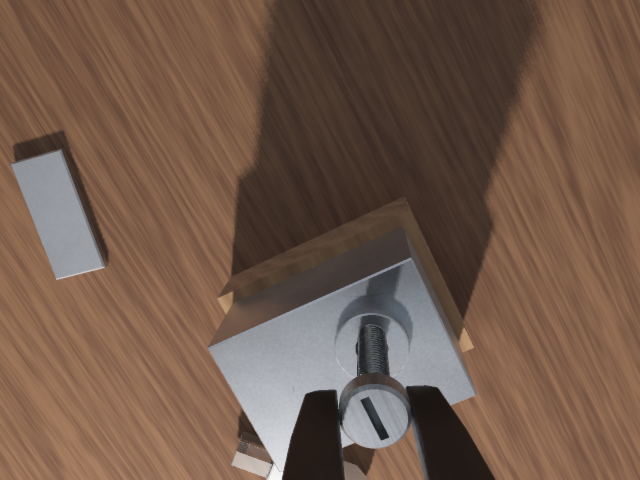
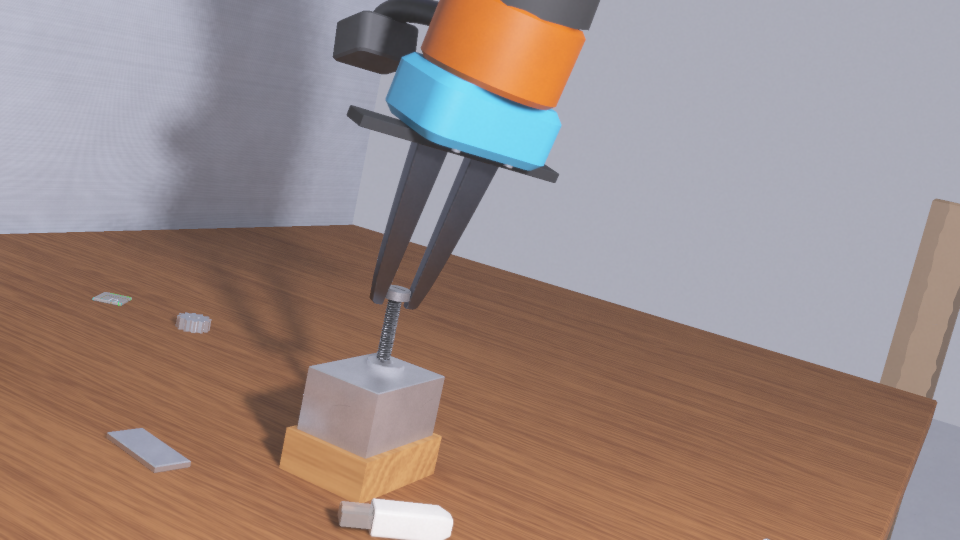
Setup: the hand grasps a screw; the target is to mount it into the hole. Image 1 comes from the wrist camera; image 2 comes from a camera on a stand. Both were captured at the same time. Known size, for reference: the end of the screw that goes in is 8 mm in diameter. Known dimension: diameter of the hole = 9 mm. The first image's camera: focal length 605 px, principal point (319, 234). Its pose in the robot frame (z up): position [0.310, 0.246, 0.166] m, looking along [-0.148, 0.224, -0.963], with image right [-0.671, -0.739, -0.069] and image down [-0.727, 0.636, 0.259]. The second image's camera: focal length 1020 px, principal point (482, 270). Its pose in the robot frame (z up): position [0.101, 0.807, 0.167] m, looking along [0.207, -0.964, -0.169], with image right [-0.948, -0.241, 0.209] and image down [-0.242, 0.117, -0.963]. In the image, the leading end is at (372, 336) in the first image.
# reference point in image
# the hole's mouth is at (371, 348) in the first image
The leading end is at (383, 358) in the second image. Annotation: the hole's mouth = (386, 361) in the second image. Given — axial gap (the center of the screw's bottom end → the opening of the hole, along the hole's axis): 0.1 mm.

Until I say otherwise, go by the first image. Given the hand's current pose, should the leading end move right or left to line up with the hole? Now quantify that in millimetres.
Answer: Left, 0.2 mm
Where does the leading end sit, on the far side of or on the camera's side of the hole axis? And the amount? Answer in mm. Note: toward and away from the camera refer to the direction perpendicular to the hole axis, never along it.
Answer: Camera's side, 3.7 mm
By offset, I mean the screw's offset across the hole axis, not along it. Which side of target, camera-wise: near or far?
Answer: Near.
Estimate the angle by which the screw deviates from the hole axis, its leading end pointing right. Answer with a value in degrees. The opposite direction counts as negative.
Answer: 0
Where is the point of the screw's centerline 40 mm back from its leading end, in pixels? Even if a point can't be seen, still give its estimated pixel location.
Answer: (374, 418)
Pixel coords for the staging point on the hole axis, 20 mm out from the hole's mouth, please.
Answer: (373, 385)
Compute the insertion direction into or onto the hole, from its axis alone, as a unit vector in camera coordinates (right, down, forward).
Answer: [0.07, -0.26, 0.96]
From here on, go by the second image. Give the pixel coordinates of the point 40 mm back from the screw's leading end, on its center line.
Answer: (397, 288)
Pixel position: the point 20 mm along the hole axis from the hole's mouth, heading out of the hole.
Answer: (393, 326)
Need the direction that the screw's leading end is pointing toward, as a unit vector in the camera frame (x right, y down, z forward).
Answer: [-0.21, 0.96, 0.17]
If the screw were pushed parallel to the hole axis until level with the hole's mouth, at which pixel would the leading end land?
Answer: (383, 359)
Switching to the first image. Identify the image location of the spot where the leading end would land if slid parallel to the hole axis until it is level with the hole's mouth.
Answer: (372, 336)
